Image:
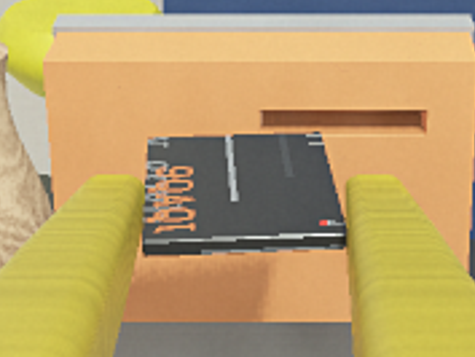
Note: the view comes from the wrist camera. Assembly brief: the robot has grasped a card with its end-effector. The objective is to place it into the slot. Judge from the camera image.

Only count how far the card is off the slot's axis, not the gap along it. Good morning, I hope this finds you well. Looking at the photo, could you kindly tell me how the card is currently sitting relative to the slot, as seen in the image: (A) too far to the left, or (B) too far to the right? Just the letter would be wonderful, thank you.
A

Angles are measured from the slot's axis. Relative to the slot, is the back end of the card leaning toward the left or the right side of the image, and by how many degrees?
Toward the right side, 5.0 degrees

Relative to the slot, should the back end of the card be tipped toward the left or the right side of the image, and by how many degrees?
Toward the left side, 5.0 degrees

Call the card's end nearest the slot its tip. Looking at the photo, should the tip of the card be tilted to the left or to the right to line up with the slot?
To the right.

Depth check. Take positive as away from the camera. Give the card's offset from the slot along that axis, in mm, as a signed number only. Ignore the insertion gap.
-5.6

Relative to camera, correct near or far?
Far
